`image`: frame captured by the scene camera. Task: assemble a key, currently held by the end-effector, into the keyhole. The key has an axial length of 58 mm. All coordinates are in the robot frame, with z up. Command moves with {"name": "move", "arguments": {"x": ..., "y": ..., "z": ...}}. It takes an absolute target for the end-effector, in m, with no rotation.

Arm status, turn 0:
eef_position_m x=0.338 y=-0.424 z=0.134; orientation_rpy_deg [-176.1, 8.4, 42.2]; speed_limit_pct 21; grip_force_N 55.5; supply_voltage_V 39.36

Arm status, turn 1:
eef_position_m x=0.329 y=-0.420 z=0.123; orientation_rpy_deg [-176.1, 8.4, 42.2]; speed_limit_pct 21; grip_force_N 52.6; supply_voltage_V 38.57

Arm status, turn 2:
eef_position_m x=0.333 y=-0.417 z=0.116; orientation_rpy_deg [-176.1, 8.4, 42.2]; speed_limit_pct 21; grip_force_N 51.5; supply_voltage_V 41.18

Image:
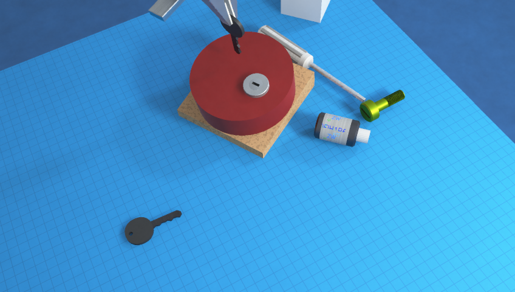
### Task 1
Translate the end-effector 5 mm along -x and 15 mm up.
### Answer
{"name": "move", "arguments": {"x": 0.328, "y": -0.417, "z": 0.131}}
